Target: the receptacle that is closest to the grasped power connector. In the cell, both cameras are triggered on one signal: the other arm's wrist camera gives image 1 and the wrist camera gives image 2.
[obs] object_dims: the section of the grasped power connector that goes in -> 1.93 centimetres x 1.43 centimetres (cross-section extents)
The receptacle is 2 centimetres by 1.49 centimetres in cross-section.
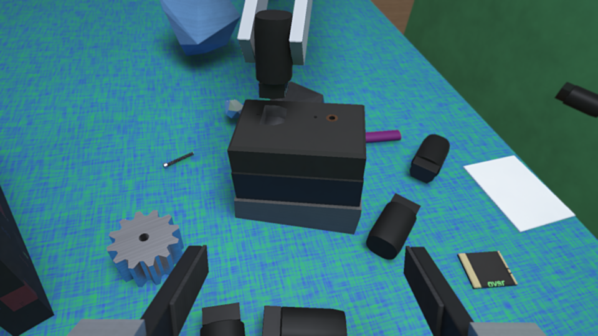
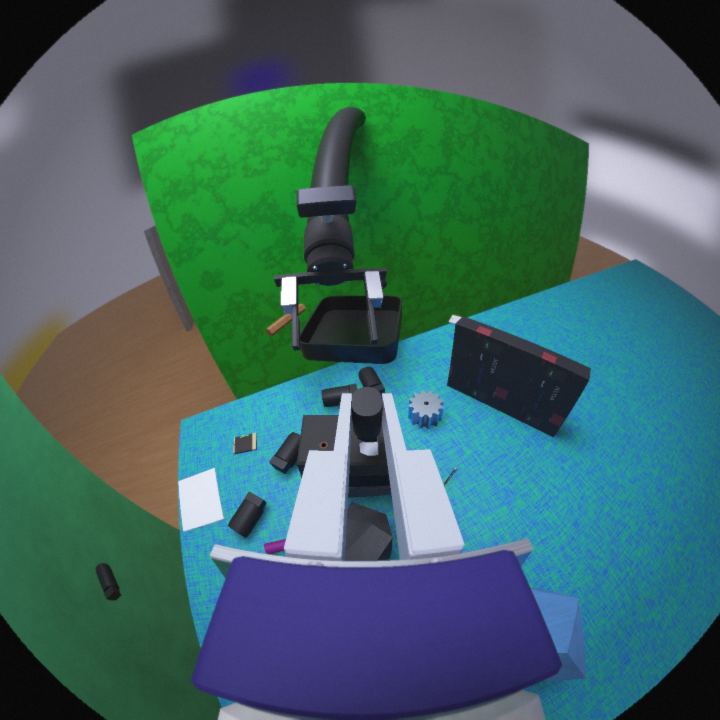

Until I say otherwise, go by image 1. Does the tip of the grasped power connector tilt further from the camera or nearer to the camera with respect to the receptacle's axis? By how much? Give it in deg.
9° nearer
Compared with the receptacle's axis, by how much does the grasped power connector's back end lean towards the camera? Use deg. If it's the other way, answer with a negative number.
-9
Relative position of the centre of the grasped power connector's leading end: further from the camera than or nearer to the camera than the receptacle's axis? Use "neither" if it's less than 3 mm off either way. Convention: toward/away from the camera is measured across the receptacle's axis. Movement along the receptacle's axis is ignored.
neither
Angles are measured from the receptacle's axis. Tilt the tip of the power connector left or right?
Right
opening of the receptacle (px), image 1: (274,115)
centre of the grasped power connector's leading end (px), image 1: (274,92)
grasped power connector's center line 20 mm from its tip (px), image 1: (274,58)
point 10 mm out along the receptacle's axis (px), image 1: (272,101)
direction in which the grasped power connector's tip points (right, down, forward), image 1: [-0.03, 0.81, 0.59]
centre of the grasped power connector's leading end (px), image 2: (367,430)
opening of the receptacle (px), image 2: (369,444)
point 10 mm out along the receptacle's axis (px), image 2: (369,437)
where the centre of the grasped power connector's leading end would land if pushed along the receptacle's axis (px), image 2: (366,443)
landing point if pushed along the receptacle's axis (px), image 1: (276,116)
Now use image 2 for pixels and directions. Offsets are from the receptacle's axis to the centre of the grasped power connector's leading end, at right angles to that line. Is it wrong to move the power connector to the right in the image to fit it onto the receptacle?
No
